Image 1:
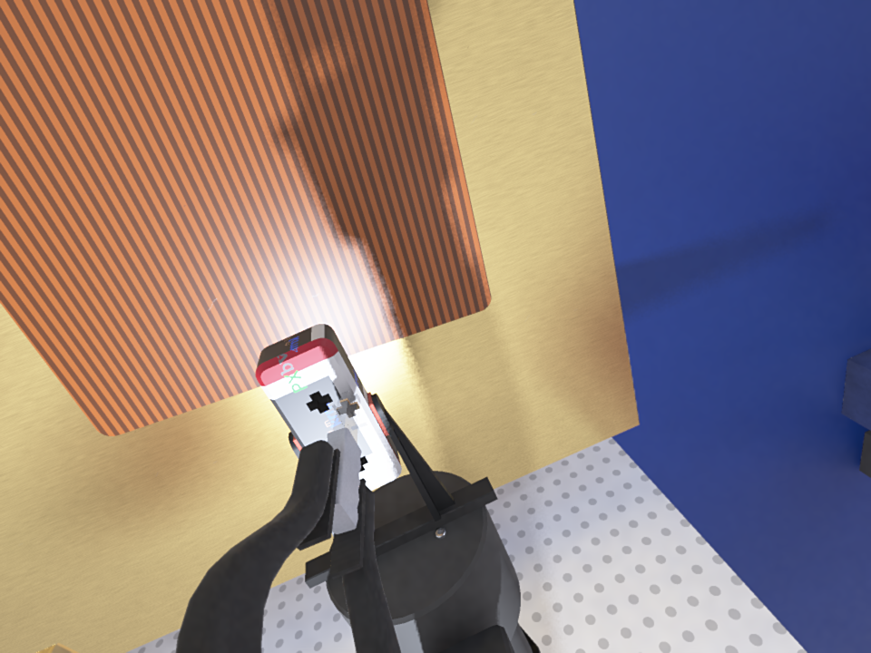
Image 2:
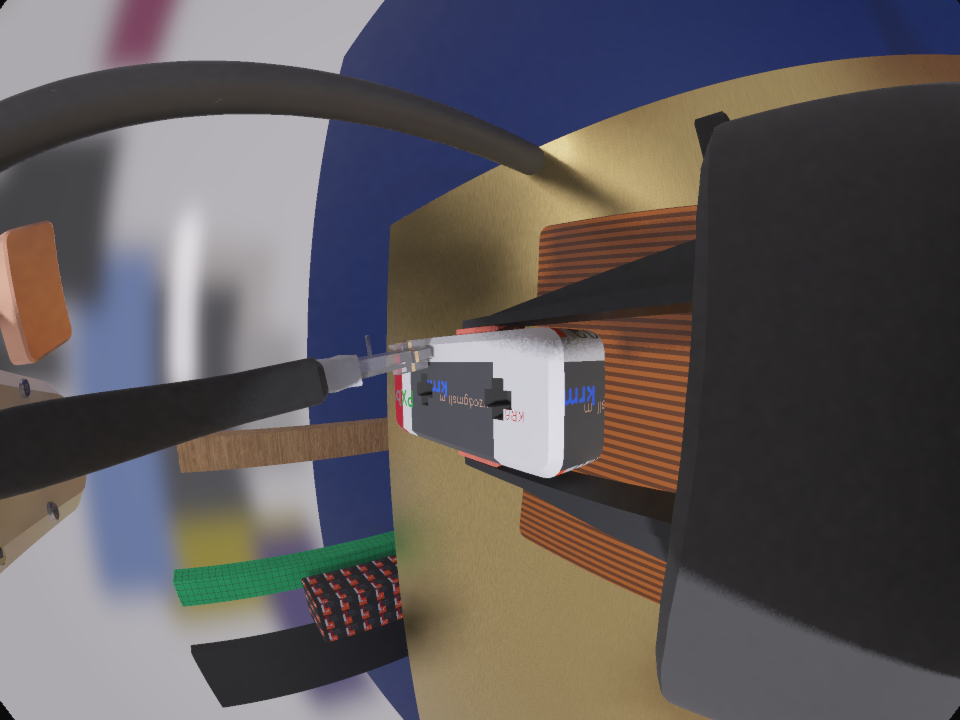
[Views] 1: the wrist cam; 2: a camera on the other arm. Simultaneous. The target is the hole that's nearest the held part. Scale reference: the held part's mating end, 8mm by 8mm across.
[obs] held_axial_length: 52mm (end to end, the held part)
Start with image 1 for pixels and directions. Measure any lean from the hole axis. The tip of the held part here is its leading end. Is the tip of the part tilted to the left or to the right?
The tip is tilted to the right.
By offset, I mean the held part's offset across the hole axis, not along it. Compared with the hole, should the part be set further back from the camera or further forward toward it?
Further back
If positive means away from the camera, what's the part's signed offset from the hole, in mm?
-1 mm
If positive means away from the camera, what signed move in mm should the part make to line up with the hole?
+1 mm
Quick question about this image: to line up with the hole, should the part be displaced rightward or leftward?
It should be displaced leftward.
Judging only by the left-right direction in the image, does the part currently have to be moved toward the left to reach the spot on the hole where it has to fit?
Yes
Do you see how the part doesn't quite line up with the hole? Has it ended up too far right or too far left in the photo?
It's ended up too far right.
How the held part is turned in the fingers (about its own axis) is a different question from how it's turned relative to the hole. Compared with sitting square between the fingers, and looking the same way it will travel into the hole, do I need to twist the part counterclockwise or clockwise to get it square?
counterclockwise
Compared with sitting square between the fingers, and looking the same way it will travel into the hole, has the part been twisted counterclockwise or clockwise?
clockwise
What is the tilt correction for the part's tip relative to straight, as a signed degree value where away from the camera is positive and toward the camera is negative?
+9°
